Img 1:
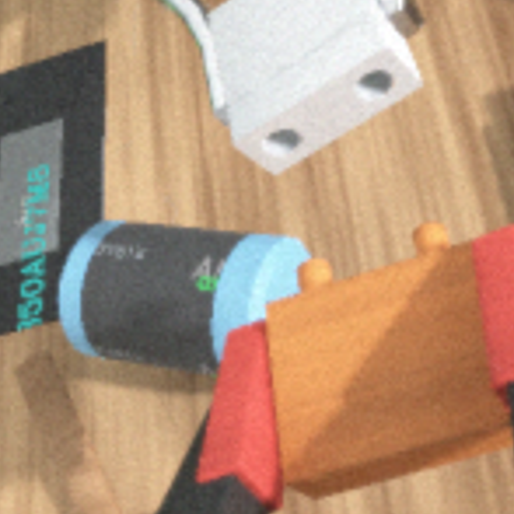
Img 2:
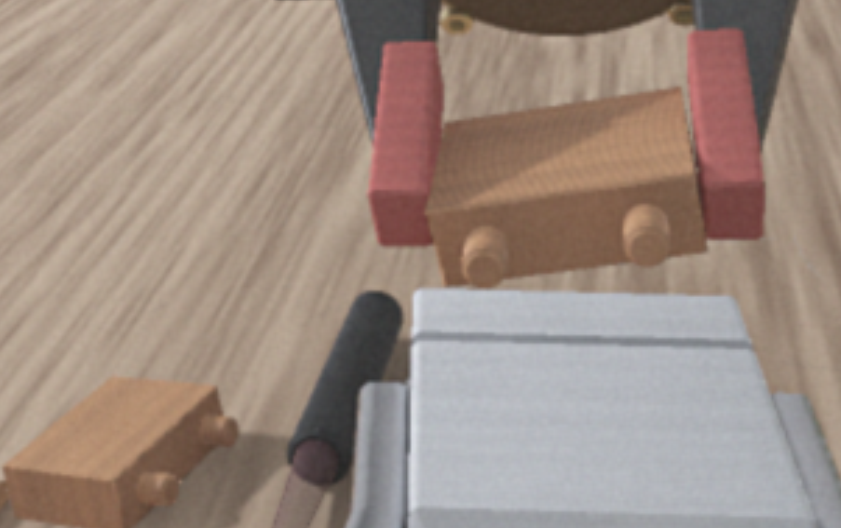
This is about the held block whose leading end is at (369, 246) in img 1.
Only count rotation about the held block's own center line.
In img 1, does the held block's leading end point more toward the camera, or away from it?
away

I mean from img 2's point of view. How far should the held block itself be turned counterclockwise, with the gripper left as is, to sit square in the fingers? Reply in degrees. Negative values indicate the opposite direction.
-7.2

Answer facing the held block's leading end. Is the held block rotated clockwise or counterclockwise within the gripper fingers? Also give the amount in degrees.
7.2° counterclockwise

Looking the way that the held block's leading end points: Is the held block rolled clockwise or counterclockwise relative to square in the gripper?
clockwise

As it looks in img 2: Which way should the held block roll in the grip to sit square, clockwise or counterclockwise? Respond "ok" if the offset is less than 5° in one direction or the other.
clockwise

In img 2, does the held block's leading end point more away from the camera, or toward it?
toward
